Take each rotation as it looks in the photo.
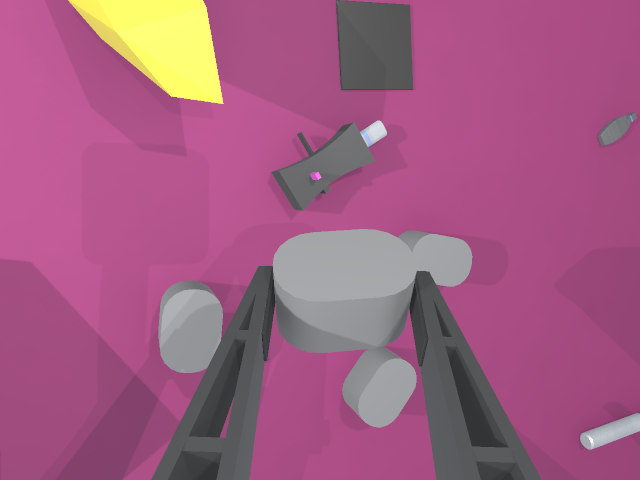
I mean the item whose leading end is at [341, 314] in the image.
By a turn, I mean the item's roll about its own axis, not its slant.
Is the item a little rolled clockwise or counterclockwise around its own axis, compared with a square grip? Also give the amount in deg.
8.2 deg counterclockwise
